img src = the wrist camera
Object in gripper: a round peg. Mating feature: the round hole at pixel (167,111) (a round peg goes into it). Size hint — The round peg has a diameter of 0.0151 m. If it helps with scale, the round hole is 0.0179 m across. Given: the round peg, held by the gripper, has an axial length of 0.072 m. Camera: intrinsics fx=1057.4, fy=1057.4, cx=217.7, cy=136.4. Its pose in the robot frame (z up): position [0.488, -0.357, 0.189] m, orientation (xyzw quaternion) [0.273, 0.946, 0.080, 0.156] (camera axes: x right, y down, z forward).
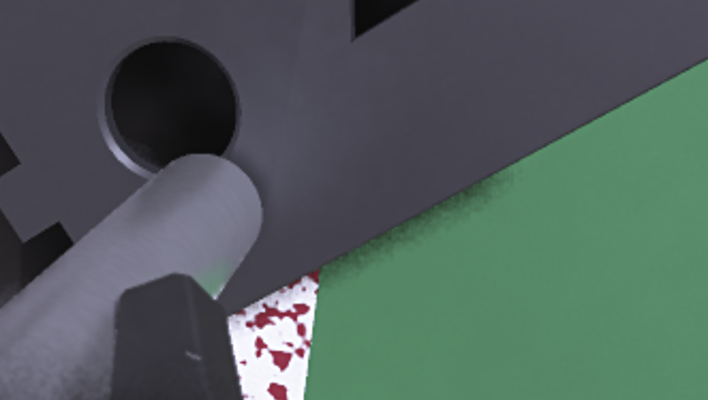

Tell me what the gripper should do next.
Shift the round peg 5.4 mm left and 12.3 mm up in the image. Then guide it straight in.
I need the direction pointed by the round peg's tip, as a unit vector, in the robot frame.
[0.00, 0.00, -1.00]
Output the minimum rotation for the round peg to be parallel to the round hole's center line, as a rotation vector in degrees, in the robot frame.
[0, 0, 0]
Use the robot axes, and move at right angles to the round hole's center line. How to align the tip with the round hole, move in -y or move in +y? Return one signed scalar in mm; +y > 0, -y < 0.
-13.2
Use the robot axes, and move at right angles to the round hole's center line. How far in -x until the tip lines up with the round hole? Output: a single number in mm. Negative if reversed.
2.4
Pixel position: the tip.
[204, 210]
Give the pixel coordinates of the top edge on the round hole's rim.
[166, 42]
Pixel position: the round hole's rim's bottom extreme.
[168, 178]
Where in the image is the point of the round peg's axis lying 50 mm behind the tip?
[44, 390]
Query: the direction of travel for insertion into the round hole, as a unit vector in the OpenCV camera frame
[0.25, -0.24, 0.94]
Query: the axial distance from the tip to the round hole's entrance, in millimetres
2.2 mm
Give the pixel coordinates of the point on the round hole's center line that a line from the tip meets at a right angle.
[162, 114]
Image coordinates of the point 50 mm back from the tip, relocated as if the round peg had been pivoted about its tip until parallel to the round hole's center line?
[45, 391]
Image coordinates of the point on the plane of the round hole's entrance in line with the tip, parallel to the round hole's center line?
[208, 205]
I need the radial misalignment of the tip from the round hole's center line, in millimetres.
13.4 mm
